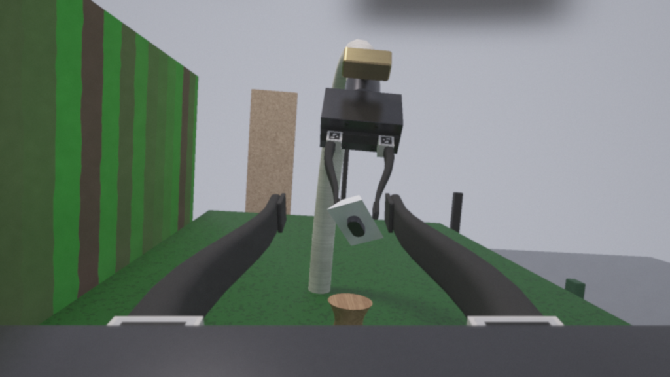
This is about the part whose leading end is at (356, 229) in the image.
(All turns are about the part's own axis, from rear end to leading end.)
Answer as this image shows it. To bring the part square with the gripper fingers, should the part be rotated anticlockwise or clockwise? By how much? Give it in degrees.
28° clockwise
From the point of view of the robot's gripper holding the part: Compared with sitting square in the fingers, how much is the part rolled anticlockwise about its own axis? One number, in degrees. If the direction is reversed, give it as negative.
-28
